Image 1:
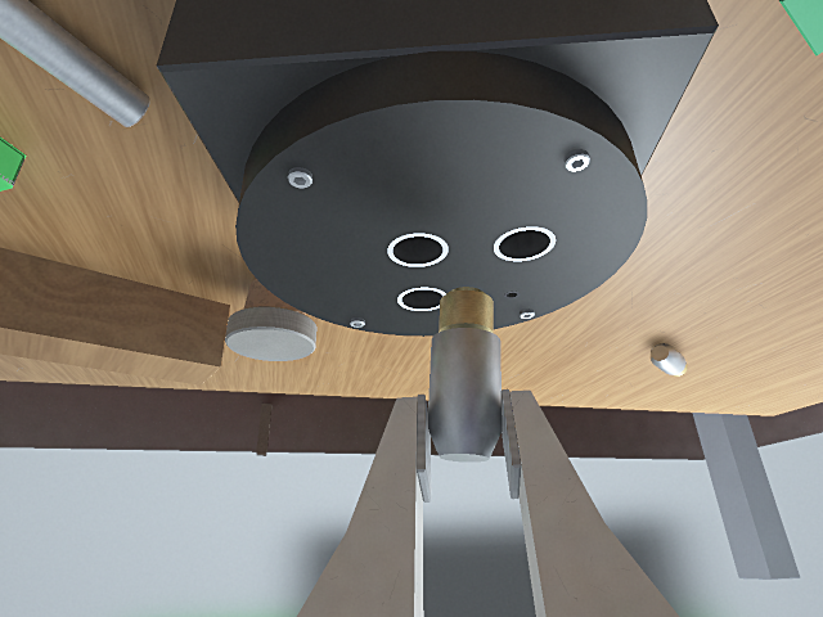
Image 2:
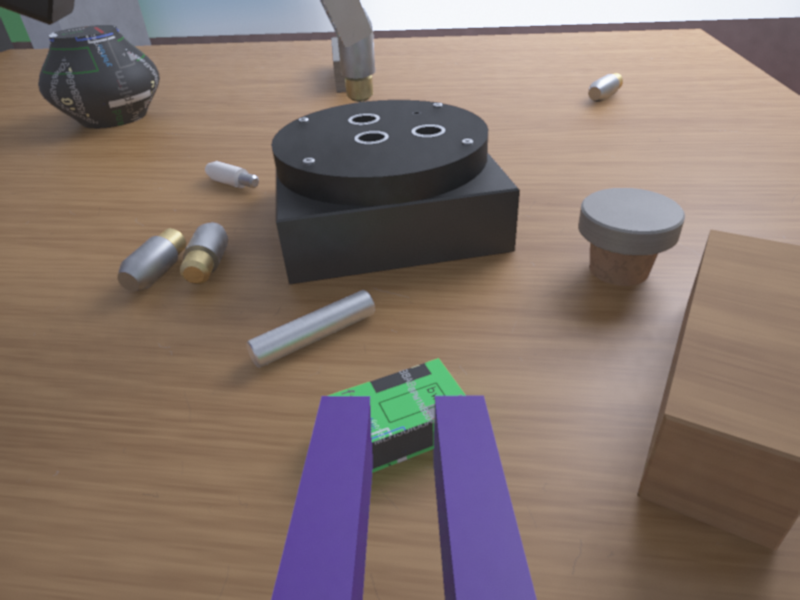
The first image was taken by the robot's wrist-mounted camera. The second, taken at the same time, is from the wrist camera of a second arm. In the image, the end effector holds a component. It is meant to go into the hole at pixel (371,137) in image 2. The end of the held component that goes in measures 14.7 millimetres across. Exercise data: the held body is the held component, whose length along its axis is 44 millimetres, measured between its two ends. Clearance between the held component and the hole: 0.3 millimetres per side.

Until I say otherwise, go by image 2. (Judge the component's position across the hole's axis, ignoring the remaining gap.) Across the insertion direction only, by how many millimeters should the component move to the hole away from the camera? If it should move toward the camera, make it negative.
-13 mm
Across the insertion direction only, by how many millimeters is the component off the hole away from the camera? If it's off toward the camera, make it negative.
+13 mm
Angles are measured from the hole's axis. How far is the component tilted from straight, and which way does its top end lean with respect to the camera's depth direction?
4.8 degrees, top end toward the camera
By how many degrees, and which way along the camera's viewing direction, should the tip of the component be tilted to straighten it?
4.8° toward the camera
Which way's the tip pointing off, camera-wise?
Away from the camera.
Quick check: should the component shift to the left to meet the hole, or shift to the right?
It should shift to the right.
